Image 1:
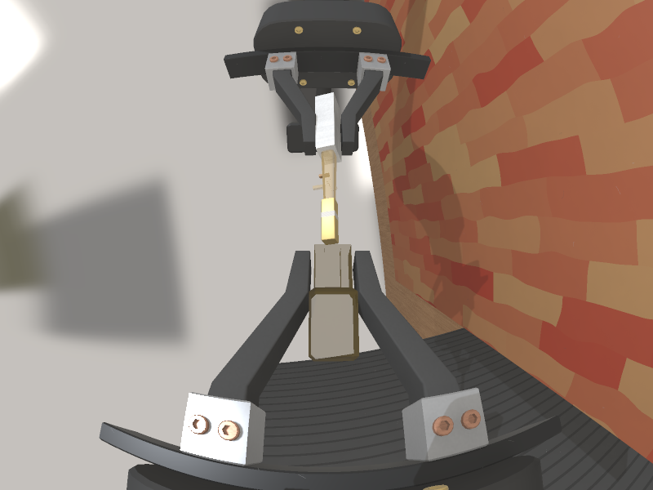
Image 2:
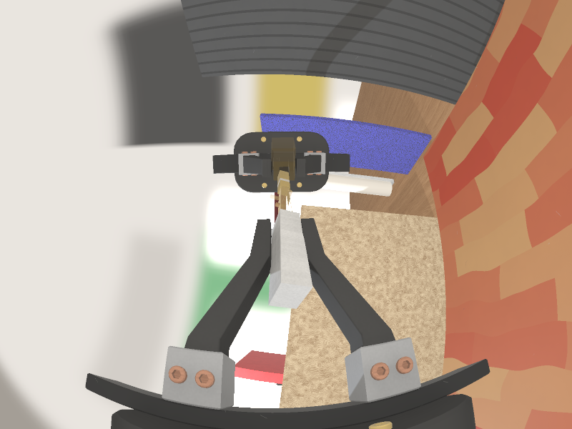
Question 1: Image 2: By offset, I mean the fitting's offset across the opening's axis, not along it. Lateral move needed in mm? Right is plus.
1 mm

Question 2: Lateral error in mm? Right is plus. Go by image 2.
-1 mm

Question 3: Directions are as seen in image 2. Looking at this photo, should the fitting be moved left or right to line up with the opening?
It should be moved right.
